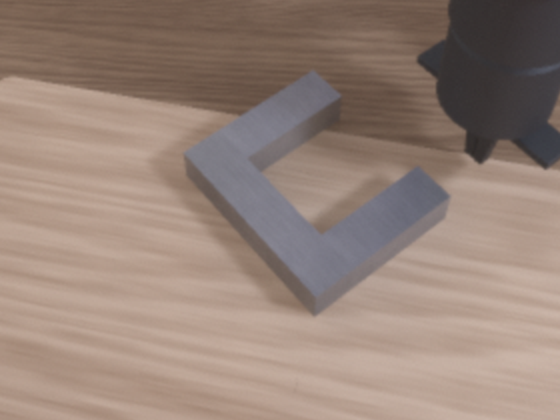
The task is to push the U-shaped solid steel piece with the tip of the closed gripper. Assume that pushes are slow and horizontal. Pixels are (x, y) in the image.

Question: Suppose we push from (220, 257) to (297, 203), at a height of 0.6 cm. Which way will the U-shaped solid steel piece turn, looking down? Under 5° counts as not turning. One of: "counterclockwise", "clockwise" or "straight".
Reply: straight
